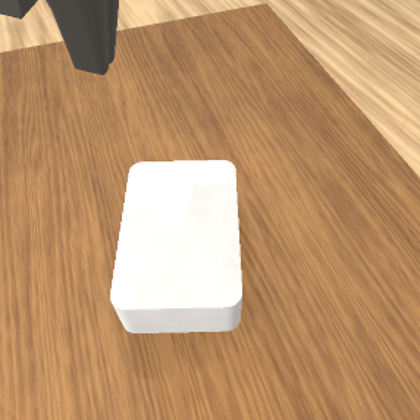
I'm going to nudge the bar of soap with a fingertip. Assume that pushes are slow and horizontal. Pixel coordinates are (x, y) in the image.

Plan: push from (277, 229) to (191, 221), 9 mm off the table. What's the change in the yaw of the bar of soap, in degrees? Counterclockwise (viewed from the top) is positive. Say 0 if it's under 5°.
18
